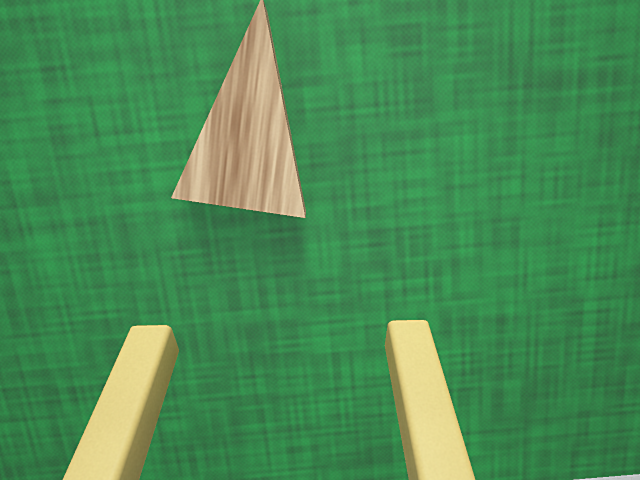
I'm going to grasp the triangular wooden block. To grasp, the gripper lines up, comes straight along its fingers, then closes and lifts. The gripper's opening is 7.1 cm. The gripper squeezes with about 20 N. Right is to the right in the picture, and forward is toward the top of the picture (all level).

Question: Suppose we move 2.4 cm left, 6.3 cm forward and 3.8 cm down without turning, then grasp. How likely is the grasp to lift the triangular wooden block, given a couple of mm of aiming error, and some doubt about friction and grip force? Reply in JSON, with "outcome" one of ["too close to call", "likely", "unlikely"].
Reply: {"outcome": "too close to call"}

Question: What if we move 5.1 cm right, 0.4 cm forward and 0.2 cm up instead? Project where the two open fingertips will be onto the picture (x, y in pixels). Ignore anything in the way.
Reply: (328, 327) and (540, 323)
